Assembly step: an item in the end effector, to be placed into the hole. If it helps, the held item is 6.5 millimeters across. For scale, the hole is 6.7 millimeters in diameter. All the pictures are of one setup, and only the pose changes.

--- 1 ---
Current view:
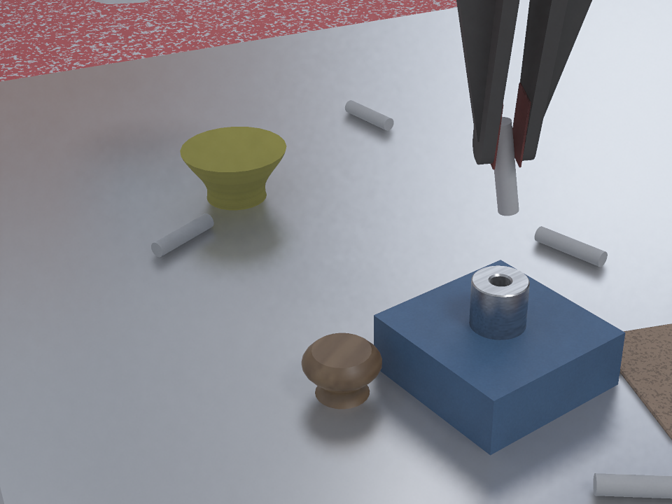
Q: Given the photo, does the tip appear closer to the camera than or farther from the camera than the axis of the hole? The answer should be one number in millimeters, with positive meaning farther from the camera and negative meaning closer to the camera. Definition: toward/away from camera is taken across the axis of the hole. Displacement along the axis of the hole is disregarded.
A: -4
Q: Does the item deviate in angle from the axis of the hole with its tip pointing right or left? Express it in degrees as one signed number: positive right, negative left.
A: 8
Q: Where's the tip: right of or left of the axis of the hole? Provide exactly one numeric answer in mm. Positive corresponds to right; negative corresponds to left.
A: 1
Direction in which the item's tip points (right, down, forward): [0.15, 0.85, 0.51]
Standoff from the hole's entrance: 28 mm

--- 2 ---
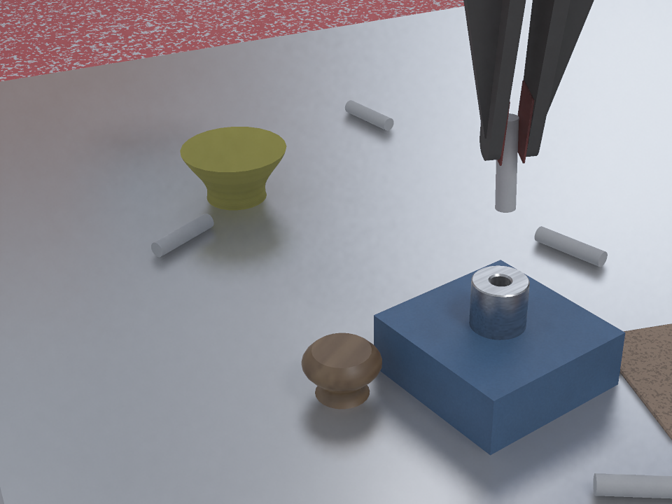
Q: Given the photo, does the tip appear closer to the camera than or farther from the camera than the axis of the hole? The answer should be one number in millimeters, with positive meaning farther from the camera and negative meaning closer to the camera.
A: 0
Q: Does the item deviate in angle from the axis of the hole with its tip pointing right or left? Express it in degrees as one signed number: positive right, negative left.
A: 2
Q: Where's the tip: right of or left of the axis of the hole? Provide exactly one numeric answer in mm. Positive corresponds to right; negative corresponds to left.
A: 0
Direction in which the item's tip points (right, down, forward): [0.05, 0.88, 0.48]
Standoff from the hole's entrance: 26 mm

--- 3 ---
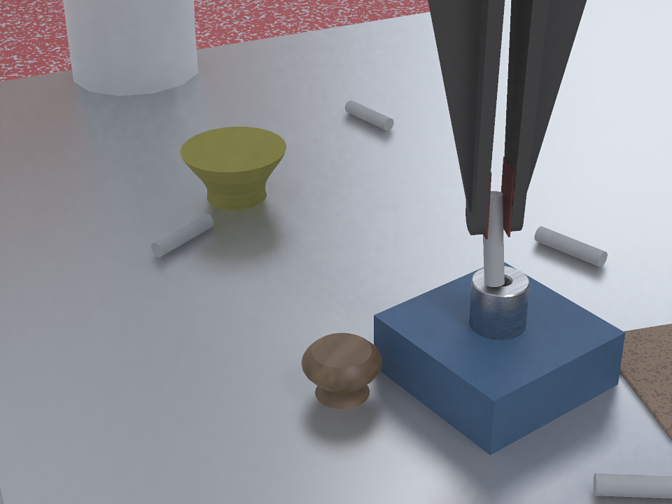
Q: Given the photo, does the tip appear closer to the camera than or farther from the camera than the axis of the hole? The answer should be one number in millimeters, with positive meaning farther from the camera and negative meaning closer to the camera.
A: -3
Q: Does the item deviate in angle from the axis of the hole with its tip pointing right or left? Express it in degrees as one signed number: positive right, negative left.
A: 5
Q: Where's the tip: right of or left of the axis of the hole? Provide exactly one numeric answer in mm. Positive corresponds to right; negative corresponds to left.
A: -2
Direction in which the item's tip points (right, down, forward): [0.08, 0.92, 0.39]
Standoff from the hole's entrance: 1 mm

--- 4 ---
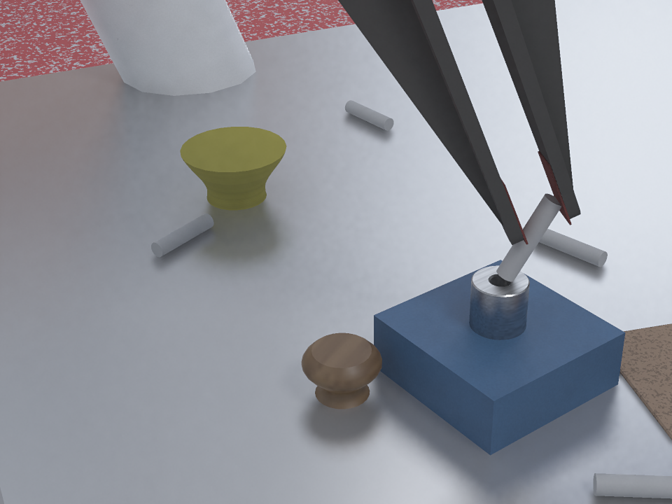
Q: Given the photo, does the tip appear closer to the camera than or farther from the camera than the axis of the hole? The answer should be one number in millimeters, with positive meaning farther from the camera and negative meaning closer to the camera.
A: 0
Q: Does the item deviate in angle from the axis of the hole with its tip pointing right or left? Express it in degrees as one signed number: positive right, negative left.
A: -26
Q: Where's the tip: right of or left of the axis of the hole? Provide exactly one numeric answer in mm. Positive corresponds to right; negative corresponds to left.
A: 1
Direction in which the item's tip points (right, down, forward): [-0.44, 0.79, 0.43]
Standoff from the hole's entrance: 2 mm

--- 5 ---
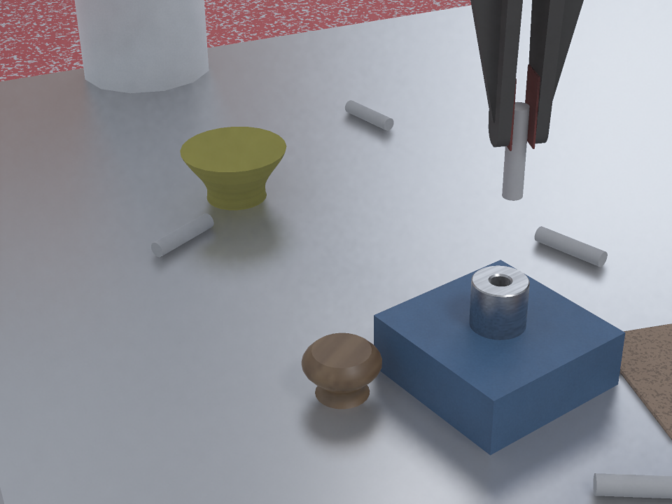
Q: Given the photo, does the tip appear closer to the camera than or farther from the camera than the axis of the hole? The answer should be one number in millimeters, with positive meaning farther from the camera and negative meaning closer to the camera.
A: 3
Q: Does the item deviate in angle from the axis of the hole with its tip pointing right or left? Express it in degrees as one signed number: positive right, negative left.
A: 0
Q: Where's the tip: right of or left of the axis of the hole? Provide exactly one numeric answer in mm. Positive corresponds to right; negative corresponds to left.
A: 2
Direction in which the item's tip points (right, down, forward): [0.02, 0.86, 0.51]
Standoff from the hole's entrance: 29 mm

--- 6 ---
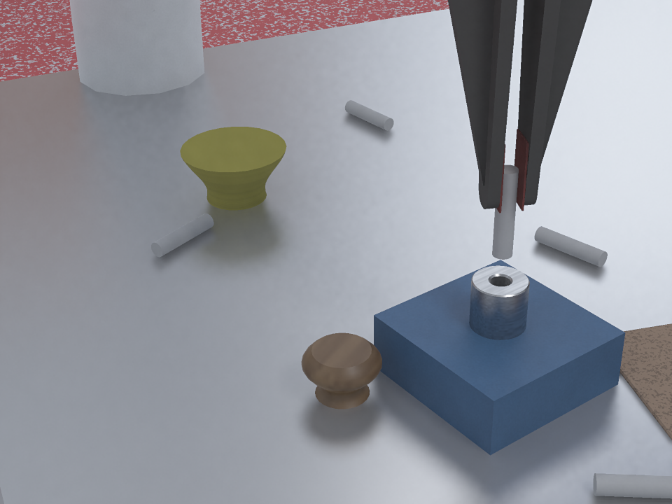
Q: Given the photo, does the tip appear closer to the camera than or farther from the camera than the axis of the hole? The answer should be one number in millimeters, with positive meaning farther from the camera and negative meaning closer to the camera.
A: 0
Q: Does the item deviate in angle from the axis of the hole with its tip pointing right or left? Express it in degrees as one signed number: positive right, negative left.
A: 0
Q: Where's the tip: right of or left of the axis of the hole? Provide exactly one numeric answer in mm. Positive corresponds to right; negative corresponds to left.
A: 0
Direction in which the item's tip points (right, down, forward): [0.02, 0.86, 0.51]
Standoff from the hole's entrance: 10 mm
